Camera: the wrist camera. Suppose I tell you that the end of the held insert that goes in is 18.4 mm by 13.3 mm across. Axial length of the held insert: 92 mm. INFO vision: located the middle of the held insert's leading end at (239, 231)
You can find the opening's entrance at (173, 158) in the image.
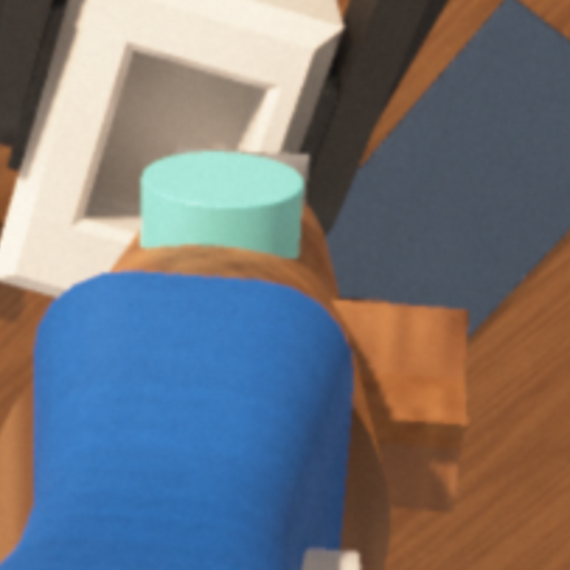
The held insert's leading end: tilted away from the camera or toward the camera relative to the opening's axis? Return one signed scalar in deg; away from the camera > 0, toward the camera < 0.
+1.3

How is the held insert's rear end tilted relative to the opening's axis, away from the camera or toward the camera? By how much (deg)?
Toward, 1.3°

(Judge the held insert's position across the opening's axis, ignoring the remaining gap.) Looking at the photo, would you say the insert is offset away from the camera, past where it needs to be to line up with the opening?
Yes

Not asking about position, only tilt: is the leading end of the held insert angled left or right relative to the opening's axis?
Right

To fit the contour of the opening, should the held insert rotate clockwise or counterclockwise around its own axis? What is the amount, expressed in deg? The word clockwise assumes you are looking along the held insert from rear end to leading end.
Clockwise, 14.9°

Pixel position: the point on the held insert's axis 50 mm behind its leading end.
(194, 477)

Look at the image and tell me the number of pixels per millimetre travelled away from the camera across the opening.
8.8

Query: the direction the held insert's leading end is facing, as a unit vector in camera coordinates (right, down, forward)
[0.12, -0.35, 0.93]

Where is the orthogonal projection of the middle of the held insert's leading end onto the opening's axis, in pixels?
(172, 178)

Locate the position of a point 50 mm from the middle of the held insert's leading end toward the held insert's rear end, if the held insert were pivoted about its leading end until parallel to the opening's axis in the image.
(247, 493)

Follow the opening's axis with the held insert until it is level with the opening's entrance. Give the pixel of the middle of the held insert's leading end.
(238, 210)

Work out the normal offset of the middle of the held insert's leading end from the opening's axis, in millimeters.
9.1 mm
